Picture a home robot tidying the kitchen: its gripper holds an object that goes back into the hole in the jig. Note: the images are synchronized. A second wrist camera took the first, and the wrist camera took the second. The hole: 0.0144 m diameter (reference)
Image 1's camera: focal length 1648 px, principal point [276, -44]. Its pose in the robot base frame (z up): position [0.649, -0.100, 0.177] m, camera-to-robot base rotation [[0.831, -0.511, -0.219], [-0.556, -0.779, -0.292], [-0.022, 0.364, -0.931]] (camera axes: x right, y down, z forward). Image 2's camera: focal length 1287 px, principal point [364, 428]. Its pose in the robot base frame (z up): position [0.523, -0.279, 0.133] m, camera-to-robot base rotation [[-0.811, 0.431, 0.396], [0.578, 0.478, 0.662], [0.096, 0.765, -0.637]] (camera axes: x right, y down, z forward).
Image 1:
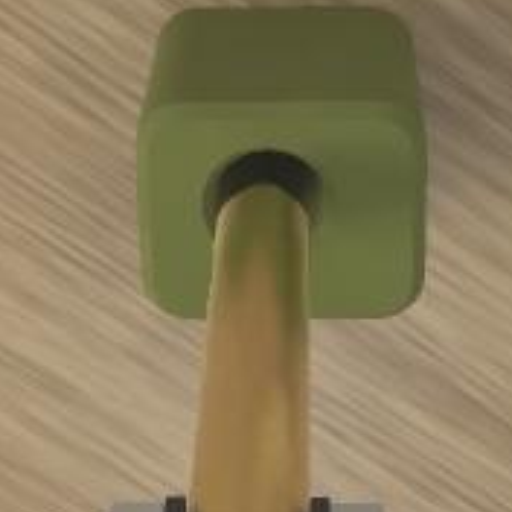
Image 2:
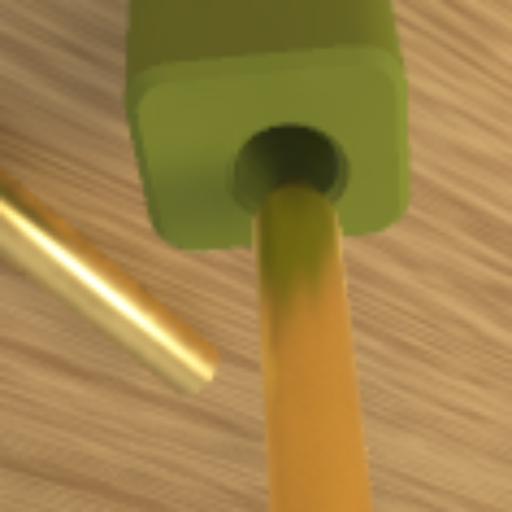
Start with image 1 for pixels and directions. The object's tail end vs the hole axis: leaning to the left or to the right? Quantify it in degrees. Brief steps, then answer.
Leading end at [264, 201]
50 mm back along its center line: [251, 460]
If it were straight, that would be at [249, 460]
The difference has a component of 2.1 px to the right
At about 10.29 px/mm, that's 2.1 / 10.29 = 0.2 mm
Its tail end leans asin(0.2 / 50) = 0° that way
Answer: 0 degrees
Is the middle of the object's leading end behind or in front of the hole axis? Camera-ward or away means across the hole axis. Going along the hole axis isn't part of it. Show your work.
Image 1: leading end at [264, 201], hole at [269, 205]
Image 2: leading end at [293, 191], hole at [287, 174]
Let g be the gap along the axis, d the offset away from image 1's camera, and s the offset to the right in image 1
s ≈ -0.7 mm
In image 1 it looks -0.5 mm out along the axis: 0.5 g + 0.87 d = -0.5
In image 2 it looks 2.3 mm out along the axis: 0.63 g - 0.78 d - 0.03 s = 2.3
Solving: g = 1.7 mm, d = -1.6 mm
Answer: in front
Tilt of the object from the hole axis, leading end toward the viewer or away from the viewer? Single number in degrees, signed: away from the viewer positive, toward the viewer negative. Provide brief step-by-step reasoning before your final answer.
Leading end at [264, 201]
50 mm back along its center line: [251, 460]
If it were straight, that would be at [249, 460]
The difference has a component of 0.2 px toward the viewer
At about 8.49 px/mm, that's 0.2 / 8.49 = 0.0 mm
Its tail end leans asin(0.0 / 50) = 0° that way
Answer: 0
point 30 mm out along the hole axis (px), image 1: [262, 343]
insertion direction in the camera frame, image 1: [0.02, -0.36, 0.93]
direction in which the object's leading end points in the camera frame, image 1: [0.02, -0.36, 0.93]
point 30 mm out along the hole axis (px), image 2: [301, 334]
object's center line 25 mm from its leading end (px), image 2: [304, 323]
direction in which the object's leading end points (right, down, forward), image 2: [-0.09, -0.77, 0.64]
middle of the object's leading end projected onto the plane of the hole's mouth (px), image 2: [292, 183]
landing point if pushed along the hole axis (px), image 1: [264, 194]
